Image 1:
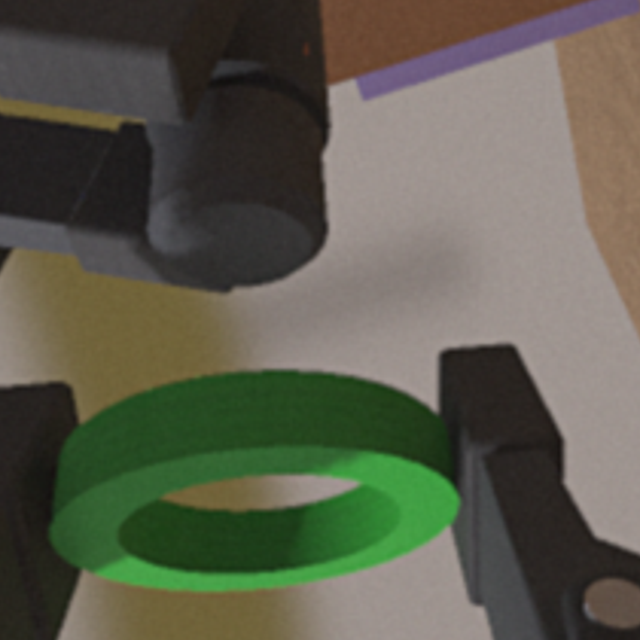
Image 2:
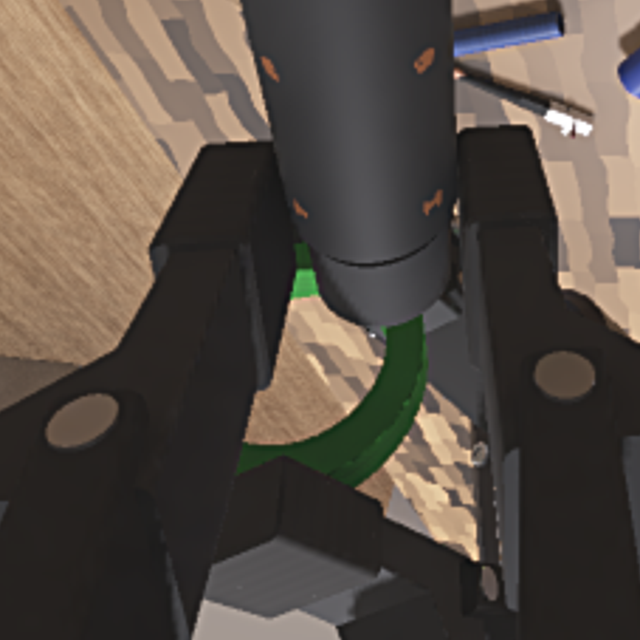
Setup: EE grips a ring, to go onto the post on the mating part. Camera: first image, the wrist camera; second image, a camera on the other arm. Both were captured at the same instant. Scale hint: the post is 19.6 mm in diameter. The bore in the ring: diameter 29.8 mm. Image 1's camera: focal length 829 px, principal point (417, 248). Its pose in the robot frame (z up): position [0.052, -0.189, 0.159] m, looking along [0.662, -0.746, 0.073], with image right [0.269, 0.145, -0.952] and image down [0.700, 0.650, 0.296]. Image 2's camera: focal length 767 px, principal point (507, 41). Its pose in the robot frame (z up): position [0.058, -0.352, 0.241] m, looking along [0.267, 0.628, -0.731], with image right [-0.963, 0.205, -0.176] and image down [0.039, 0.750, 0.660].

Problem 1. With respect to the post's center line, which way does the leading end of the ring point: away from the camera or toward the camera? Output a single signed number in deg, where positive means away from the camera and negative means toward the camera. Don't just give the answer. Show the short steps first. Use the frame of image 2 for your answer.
Leading end at (292, 348)
10 mm back along its center line: (303, 381)
If it were straight, that would be at (301, 381)
The difference has a component of 0.0 px toward the camera
At about 5.49 px/mm, that's 0.0 / 5.49 = 0.0 mm
Its tail end leans asin(0.0 / 10) = 0° that way
Answer: 0
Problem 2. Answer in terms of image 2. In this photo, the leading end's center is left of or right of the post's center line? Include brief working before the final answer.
Leading end at (292, 348), post at (385, 275)
Gap along the axis ≈ 18.0 mm
Pushed straight on, it lands at (273, 280)
Its miss has a component of 110.8 px left
Scale that way ≈ 7.13 px/mm
Offset = 110.8 / 7.13 = 15.5 mm
Answer: Left
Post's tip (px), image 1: (240, 248)
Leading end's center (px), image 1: (262, 460)
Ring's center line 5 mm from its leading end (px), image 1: (263, 504)
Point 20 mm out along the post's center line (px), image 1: (240, 416)
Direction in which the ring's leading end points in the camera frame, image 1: [-0.13, -0.79, 0.60]
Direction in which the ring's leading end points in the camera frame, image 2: [0.00, -0.79, -0.62]
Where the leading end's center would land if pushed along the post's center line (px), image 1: (260, 323)
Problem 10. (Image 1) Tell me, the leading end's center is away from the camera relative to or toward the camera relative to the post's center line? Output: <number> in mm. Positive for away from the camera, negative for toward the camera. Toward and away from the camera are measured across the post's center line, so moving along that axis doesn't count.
15.9
